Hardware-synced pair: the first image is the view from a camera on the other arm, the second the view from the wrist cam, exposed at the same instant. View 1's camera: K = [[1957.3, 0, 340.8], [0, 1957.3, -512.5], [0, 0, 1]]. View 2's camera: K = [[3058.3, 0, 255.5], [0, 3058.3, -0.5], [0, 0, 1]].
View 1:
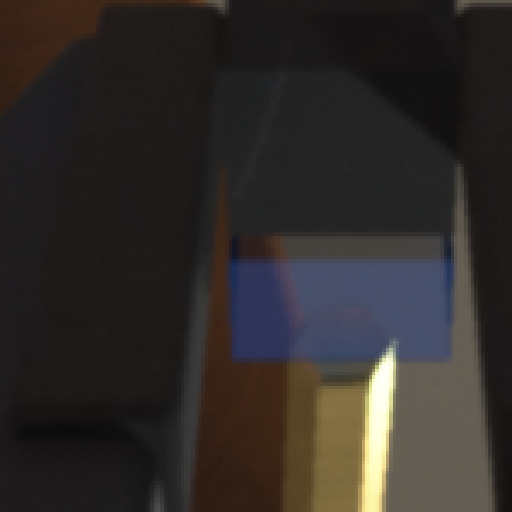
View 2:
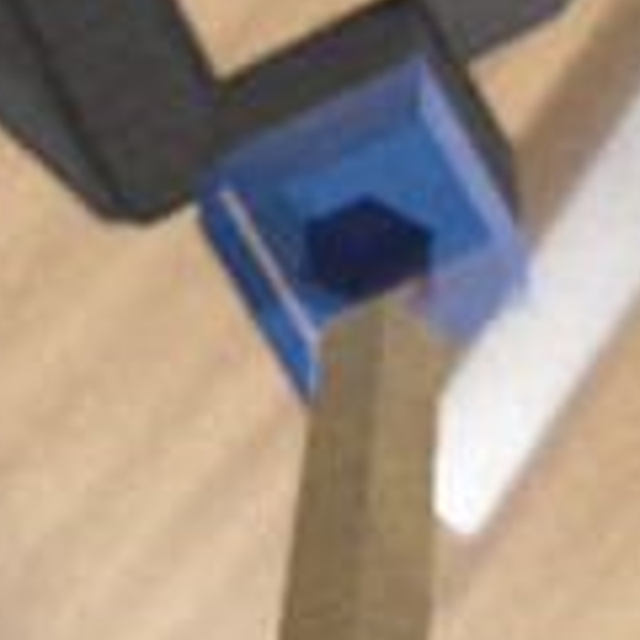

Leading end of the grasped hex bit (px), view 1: (342, 340)
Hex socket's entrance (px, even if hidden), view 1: (341, 280)
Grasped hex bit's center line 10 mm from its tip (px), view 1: (335, 446)
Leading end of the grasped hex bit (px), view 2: (379, 355)
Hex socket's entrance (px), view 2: (363, 267)
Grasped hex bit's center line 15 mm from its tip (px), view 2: (364, 516)
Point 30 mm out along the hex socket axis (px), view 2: (357, 576)
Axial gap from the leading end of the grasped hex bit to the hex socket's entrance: 7 mm
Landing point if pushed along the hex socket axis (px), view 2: (379, 293)
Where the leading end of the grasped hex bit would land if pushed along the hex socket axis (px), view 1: (342, 259)

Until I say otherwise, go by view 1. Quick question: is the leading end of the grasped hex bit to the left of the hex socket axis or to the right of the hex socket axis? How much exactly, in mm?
0 mm

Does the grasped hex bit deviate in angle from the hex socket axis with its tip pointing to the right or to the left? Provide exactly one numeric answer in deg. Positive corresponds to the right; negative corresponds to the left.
2

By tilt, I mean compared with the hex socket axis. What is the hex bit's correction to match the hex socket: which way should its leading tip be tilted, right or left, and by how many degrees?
Left, 2 degrees

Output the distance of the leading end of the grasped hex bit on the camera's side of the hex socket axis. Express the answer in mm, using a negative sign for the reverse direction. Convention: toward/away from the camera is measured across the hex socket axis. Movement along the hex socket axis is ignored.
-1

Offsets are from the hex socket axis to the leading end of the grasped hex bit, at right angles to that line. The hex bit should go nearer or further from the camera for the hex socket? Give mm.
Nearer, 1 mm.

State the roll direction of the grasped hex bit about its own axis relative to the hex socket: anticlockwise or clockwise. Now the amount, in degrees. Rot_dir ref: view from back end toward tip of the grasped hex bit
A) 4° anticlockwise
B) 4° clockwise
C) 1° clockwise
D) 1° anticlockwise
B

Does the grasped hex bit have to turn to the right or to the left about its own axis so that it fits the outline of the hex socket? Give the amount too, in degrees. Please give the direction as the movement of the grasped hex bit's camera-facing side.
4° left

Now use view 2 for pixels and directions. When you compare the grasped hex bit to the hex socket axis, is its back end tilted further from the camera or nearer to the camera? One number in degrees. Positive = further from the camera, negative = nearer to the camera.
1

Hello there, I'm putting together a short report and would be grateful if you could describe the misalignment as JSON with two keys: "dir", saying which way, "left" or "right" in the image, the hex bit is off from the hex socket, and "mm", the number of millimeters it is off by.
{"dir": "right", "mm": 1}

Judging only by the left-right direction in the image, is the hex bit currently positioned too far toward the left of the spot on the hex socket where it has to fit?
No
